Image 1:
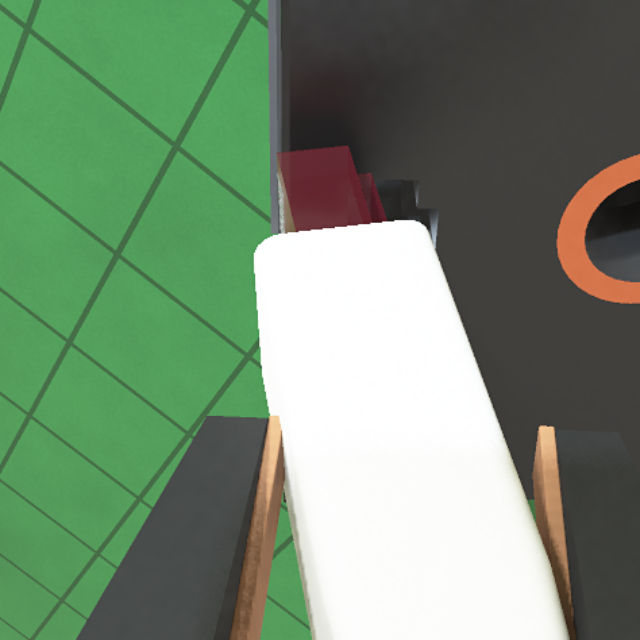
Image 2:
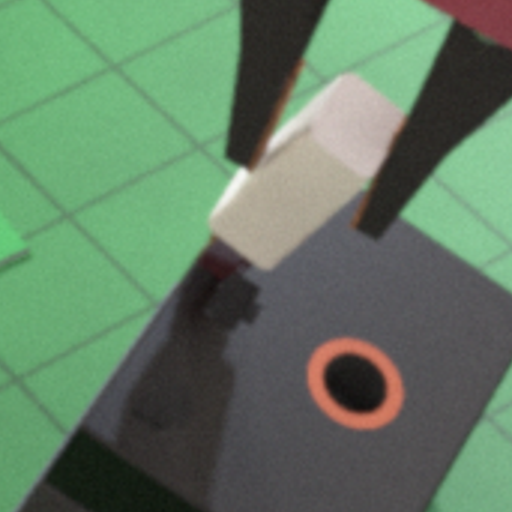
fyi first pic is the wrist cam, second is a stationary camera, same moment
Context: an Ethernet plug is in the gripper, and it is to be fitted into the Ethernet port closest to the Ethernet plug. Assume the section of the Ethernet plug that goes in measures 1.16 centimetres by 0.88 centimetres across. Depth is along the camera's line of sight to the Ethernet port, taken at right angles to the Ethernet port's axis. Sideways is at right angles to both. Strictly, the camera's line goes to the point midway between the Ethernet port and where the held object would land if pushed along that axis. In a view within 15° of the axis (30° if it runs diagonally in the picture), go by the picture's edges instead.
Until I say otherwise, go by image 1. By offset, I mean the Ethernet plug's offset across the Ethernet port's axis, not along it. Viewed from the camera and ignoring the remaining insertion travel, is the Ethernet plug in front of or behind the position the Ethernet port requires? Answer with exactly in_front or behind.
in_front
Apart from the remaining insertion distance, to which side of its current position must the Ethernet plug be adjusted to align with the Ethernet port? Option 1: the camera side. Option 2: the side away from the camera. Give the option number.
2
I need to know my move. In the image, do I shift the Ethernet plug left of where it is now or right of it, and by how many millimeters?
Right of it, 6.4 mm
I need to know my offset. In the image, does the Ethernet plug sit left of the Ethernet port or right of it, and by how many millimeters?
Left of it, 6.4 mm
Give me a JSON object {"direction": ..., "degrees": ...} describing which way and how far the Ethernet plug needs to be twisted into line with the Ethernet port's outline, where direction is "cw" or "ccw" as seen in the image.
{"direction": "cw", "degrees": 2.3}
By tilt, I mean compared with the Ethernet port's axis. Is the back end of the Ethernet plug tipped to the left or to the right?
right
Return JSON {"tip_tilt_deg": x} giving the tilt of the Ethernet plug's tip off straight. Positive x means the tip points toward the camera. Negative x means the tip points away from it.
{"tip_tilt_deg": 4.2}
